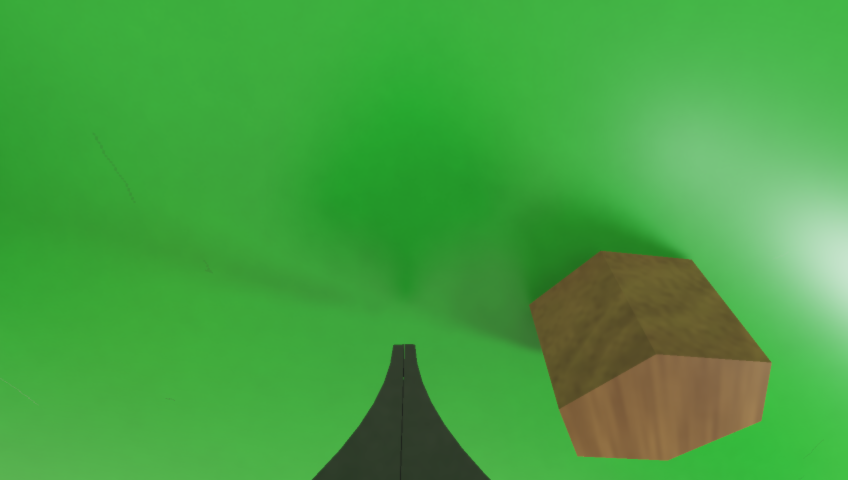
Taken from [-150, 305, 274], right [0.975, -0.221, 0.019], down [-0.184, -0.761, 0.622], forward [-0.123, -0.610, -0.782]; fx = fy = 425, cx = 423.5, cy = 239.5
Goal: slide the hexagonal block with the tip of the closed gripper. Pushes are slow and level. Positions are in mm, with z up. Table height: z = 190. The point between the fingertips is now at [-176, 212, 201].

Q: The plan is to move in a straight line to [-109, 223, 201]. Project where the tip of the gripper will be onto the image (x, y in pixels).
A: [661, 277]

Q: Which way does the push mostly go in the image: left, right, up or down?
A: right

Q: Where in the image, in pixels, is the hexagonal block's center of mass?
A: [634, 357]

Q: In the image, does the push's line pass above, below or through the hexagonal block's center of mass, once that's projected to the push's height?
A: Above it

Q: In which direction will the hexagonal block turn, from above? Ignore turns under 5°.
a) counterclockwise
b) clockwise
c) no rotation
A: b

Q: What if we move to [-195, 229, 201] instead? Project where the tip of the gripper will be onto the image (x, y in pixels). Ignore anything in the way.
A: [313, 321]

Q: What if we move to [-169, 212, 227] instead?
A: [432, 439]

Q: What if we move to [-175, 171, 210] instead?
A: [436, 450]
